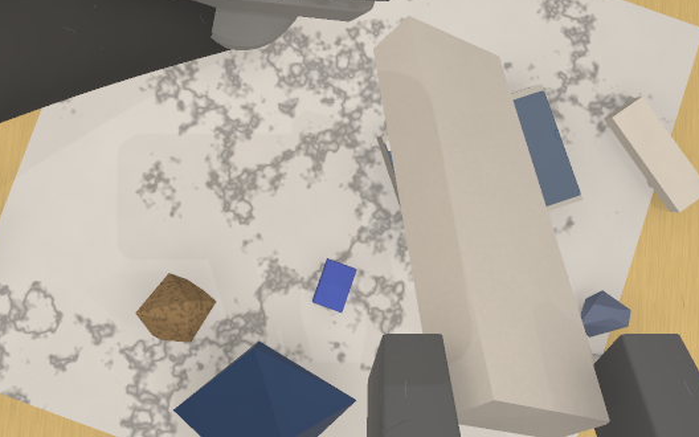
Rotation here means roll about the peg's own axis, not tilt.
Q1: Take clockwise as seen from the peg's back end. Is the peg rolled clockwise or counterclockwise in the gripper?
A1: Clockwise
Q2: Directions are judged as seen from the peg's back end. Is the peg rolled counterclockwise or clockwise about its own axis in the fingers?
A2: Clockwise
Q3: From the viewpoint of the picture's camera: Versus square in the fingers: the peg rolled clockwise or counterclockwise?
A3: Clockwise
